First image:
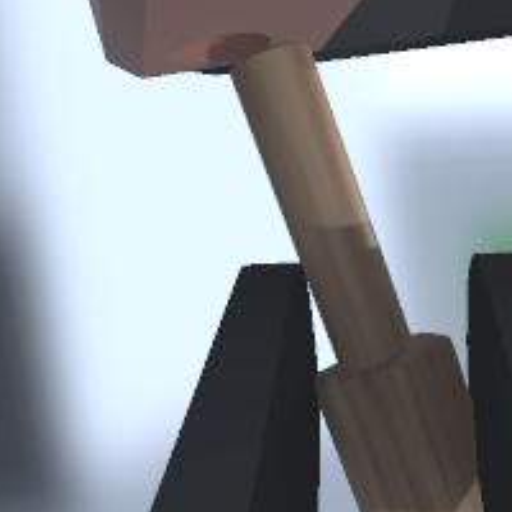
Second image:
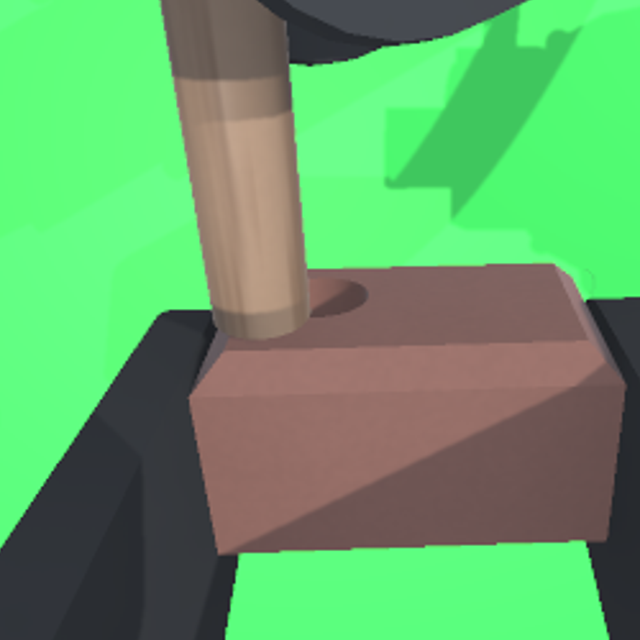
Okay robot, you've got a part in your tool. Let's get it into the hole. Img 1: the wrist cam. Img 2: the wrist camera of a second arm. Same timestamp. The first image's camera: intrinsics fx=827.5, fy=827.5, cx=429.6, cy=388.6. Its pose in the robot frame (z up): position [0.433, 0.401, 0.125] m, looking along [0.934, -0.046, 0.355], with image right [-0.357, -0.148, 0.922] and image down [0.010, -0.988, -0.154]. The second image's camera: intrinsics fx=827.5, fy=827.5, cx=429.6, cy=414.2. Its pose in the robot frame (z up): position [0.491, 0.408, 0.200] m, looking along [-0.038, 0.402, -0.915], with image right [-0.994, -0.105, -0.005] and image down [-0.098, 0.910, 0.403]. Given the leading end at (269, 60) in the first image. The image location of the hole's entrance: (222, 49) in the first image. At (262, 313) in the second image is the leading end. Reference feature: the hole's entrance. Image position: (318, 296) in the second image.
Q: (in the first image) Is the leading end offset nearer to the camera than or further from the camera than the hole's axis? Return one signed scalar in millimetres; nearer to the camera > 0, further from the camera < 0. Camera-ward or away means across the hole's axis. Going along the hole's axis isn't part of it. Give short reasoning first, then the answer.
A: The first image: leading end at (269, 60), hole at (222, 49)
The second image: leading end at (262, 313), hole at (318, 296)
Let g be the gap along the axis, d the offset away from the first image's camera, and s the offset to the right in the first image
s ≈ 3.4 mm
In the first image it looks 1.5 mm out along the axis: 0.97 g + 0.22 d - 0.01 s = 1.5
In the second image it looks -4.2 mm across the axis (right is positive): -1.0 d + 0.08 s = -4.2
Solving: g = 0.6 mm, d = 4.5 mm
=> -4.5
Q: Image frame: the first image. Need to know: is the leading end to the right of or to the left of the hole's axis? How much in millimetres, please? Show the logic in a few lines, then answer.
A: Leading end at (269, 60), hole at (222, 49)
Gap along the axis ≈ 0.5 mm
Pushed straight in, it lands at (267, 53)
Its miss has a component of 42.8 px to the right
Scale that way ≈ 12.53 px/mm
Offset = 42.8 / 12.53 = 3.4 mm
=> Right, 3.4 mm
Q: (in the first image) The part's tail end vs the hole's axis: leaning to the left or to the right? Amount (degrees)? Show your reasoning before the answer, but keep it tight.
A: Leading end at (269, 60)
30 mm back along its center line: (390, 391)
If it were straight, that would be at (354, 402)
The difference has a component of 36.7 px to the right
At about 11.02 px/mm, that's 36.7 / 11.02 = 3.3 mm
Its tail end leans asin(3.3 / 30) = 6° that way, so its leading end points to the left
=> Right, 6 degrees
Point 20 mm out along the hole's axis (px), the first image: (288, 300)
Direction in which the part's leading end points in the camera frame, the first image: [-0.33, -0.92, -0.21]
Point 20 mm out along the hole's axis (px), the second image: (293, 13)
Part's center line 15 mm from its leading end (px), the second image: (235, 104)
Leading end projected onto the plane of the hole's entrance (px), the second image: (263, 320)
